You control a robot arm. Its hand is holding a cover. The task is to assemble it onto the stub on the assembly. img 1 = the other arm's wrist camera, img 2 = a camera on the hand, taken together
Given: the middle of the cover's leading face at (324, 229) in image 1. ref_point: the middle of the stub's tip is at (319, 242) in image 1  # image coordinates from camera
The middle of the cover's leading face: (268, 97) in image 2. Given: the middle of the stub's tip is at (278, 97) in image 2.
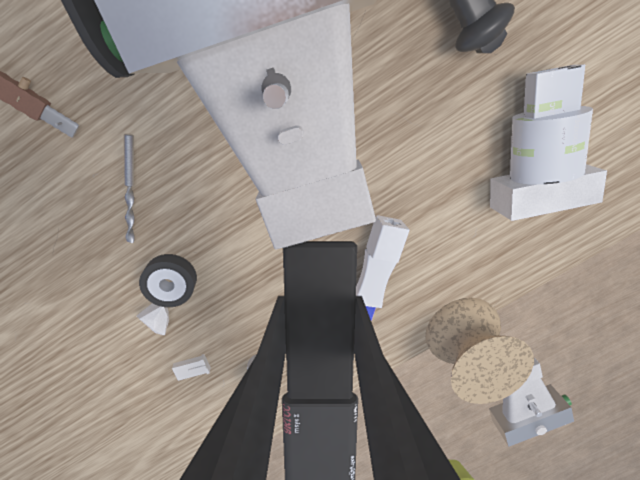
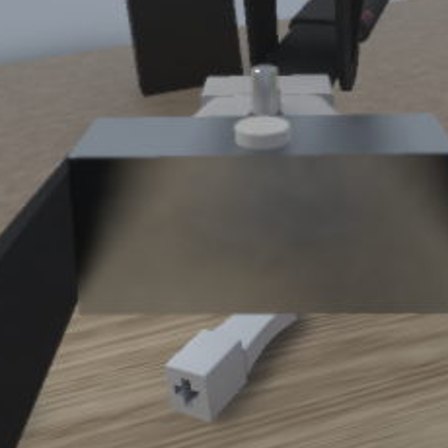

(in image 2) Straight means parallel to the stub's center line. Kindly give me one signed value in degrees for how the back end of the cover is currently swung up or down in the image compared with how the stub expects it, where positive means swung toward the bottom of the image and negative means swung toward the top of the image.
-6°
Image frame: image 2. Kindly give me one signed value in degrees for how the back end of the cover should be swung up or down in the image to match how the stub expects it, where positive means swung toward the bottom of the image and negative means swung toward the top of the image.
+6°
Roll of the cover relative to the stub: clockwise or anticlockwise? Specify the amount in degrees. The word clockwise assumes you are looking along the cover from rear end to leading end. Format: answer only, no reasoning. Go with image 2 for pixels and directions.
0 degrees
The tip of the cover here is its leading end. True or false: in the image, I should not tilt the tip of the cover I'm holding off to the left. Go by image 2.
True
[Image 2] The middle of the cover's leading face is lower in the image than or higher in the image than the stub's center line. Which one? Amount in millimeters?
Higher, 2 mm
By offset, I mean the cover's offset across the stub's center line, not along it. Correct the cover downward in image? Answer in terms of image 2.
Yes
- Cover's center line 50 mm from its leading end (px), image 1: (265, 43)
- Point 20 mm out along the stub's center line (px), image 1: (319, 174)
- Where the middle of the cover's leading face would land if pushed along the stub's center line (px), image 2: (273, 90)
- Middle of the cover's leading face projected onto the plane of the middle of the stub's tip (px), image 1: (324, 244)
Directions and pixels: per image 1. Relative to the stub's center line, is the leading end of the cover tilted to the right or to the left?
Right
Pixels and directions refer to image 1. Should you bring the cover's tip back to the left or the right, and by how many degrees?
The left, 16°
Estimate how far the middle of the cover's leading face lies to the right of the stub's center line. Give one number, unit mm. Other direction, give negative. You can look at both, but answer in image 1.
1
